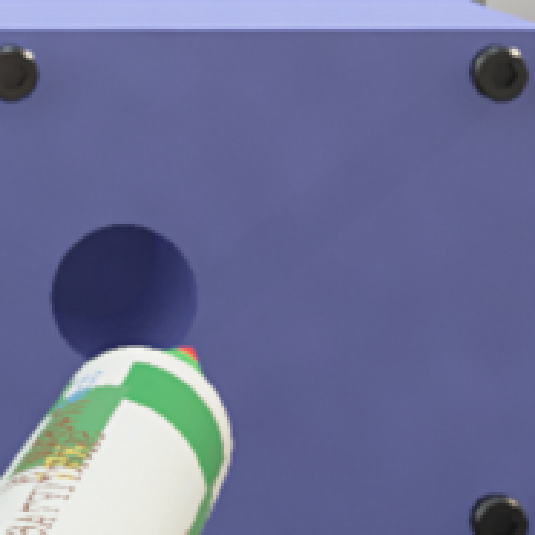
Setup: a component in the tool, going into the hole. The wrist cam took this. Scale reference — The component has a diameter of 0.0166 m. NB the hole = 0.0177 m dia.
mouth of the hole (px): (124, 297)
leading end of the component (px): (187, 355)
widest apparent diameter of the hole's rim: 147 px
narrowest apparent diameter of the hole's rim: 145 px
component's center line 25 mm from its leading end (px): (150, 422)
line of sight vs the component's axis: 18°
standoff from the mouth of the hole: 23.1 mm
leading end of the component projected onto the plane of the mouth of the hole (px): (143, 300)
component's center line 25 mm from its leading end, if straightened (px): (246, 428)
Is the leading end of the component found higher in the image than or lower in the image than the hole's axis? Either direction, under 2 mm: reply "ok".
ok
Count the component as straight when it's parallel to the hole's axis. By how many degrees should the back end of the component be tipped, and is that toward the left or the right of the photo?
21°, toward the right.
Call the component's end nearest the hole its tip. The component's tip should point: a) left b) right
a
